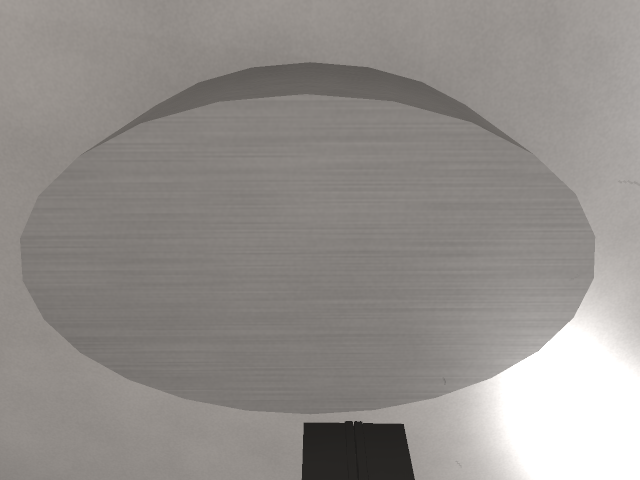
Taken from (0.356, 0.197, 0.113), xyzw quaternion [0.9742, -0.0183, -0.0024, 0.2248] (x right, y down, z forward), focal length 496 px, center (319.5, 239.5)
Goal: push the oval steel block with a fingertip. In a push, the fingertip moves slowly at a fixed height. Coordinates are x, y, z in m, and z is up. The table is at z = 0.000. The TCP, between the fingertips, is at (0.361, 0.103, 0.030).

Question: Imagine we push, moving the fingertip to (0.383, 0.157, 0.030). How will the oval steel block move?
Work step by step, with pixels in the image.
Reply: The push goes from (351, 444) to (467, 230).
In the image, it goes mostly up.
The center of mass is at (310, 231). Projected to the push's height, it's at (309, 253).
The push's line passes right of the center of mass.
Pushing up, right of the center of mass, turns it counterclockwise.
Answer: It slides, and turns counterclockwise by about 40° (seen from above).
